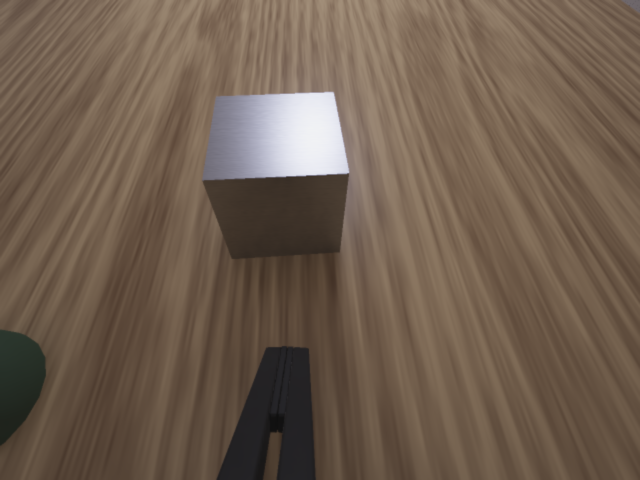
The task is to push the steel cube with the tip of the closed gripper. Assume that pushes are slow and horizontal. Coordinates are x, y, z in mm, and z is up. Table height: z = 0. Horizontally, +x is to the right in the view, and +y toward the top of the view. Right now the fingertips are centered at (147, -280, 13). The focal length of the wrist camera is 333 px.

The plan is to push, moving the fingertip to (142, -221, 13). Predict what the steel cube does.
It slides along with almost no turn.

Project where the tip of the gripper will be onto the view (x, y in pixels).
(283, 223)

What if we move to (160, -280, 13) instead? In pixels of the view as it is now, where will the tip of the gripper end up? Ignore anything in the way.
(325, 353)

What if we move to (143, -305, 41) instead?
(257, 423)

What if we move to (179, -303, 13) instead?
(384, 429)

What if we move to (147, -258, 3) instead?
(292, 309)
